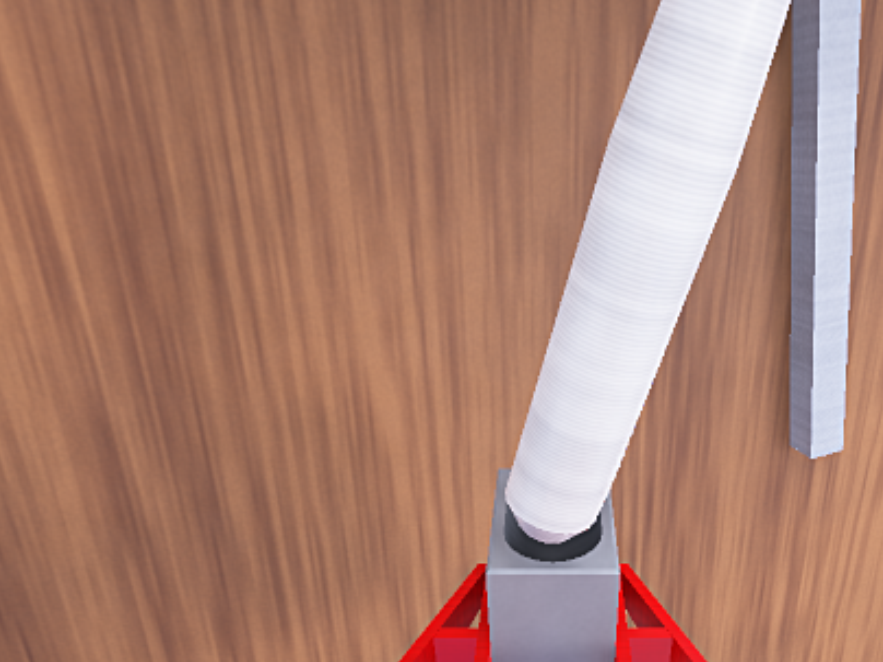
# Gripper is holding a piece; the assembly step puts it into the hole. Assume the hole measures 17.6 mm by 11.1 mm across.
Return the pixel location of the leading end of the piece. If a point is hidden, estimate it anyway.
[550, 515]
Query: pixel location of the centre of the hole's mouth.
[552, 513]
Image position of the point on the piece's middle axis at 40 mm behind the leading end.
[684, 128]
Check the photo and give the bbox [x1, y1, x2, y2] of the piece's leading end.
[518, 489, 581, 543]
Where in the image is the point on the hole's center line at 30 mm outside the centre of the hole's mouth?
[552, 255]
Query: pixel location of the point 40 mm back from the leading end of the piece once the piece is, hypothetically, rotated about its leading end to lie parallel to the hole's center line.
[549, 106]
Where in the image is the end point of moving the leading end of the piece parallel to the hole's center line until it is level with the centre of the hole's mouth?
[550, 538]
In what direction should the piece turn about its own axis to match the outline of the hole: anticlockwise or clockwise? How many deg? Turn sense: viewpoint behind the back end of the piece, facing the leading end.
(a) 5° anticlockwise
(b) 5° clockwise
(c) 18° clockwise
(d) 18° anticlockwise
d
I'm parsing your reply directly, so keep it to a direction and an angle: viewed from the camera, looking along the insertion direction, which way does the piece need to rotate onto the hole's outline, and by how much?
counterclockwise 18°
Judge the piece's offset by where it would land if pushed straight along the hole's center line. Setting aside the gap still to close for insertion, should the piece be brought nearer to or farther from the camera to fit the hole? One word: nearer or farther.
farther
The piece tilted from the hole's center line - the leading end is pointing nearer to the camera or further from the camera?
further
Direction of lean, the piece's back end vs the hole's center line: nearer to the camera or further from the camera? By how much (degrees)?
nearer, 2°
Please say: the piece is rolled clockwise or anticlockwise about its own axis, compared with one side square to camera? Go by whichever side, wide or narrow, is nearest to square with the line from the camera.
clockwise
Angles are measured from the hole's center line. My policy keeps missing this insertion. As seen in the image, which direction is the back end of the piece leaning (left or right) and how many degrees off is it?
Right, 15 degrees
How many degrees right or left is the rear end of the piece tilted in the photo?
15° right.
